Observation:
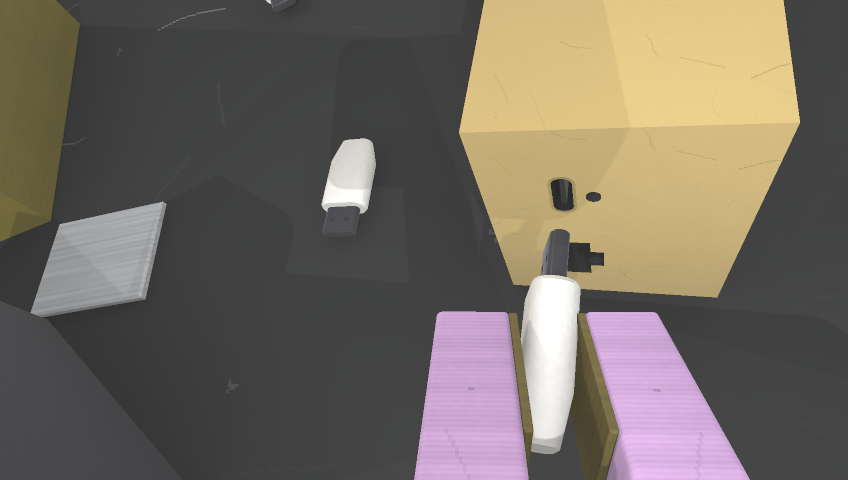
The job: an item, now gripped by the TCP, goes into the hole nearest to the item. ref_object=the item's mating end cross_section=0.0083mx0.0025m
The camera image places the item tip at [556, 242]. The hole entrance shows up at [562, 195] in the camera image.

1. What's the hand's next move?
Twist the item 13.9° anticlockwise, as seen from its back end. Move the item 2.8 mm further from the camera. Then slide it straight in.

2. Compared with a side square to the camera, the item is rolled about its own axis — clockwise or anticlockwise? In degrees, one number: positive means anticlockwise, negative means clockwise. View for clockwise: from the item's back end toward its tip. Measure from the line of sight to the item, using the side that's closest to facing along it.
-7.5

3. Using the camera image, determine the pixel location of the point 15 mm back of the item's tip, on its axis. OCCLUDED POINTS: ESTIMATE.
[546, 353]

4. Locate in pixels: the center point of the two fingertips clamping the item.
[541, 350]

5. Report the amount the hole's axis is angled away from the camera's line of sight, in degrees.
58.5

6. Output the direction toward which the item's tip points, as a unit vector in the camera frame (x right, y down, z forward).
[0.18, -0.89, 0.42]

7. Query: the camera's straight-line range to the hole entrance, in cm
8.1 cm

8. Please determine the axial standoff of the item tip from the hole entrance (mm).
9.0

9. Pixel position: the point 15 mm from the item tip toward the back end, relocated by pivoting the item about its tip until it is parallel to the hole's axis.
[546, 353]
